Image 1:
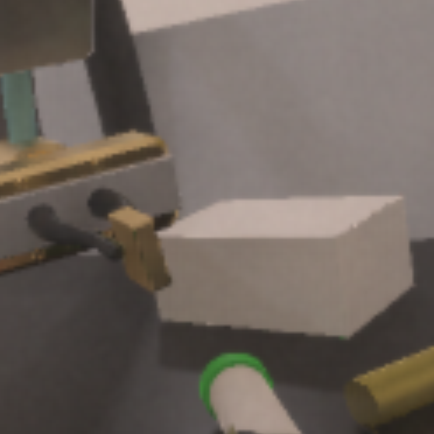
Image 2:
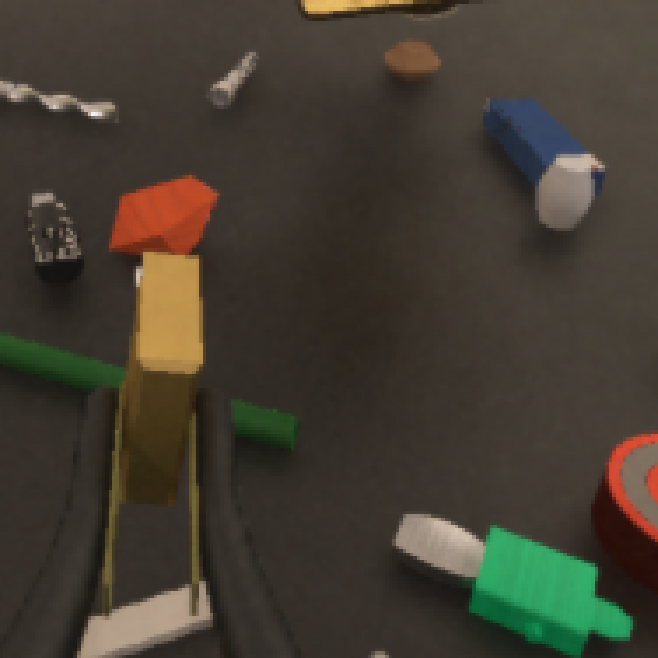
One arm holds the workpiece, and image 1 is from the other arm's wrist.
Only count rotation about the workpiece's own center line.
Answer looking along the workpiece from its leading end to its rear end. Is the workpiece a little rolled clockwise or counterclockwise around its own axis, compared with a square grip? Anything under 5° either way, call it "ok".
Counterclockwise
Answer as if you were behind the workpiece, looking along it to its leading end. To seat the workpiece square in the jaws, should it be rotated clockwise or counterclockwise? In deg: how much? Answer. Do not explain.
Counterclockwise, 7.0°
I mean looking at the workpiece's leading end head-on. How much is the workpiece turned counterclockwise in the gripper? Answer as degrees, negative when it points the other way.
7.0
